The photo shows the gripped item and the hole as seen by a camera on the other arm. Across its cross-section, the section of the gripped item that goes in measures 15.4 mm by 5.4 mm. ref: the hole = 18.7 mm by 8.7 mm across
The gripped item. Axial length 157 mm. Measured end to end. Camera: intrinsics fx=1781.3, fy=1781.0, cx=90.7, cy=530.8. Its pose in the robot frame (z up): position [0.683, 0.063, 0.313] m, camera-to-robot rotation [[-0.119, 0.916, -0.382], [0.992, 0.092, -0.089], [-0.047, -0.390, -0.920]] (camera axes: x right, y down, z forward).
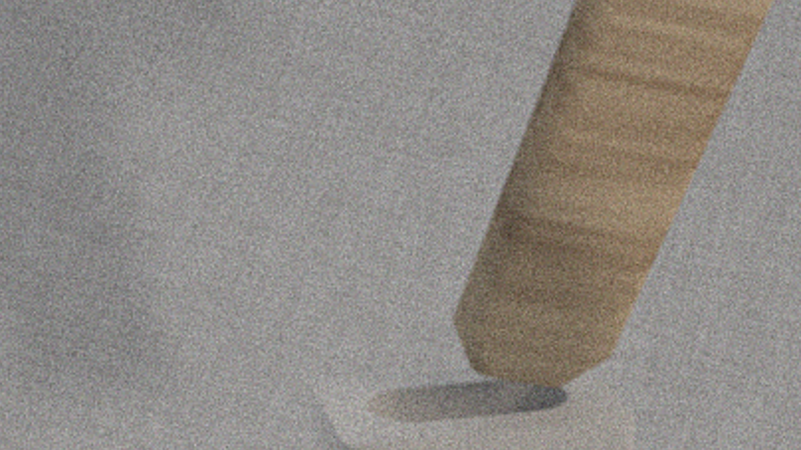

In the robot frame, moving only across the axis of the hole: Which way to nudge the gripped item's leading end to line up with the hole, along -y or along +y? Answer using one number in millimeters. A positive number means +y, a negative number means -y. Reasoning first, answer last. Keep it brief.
Move right ≈ -4.4 mm, along [-0.01, 0.99, 0.14]
Move to the far side ≈ -0.6 mm, along [-0.75, 0.09, -0.65]
y: -4.4 × 0.99 + -0.6 × 0.09 = -4.4 mm
Final answer: -4.4
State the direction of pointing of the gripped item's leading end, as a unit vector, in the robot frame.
[0.52, -0.19, -0.83]
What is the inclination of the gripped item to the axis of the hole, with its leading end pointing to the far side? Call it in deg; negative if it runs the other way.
8
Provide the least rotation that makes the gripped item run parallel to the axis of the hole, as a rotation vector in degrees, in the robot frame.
[14, -10, 11]
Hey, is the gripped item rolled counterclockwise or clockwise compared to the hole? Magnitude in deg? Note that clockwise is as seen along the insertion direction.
0°
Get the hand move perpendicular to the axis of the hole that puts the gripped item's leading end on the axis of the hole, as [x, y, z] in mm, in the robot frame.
[0.4, -4.4, -0.3]
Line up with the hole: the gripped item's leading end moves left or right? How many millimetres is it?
4.4 mm left
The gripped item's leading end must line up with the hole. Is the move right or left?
Left
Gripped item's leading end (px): (516, 373)
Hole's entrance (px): (466, 399)
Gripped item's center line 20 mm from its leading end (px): (599, 177)
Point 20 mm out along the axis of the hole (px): (472, 187)
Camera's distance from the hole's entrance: 16.9 cm
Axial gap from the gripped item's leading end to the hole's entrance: 2.5 mm
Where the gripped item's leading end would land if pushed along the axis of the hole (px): (515, 398)
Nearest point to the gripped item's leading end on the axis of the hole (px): (467, 374)
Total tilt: 20°
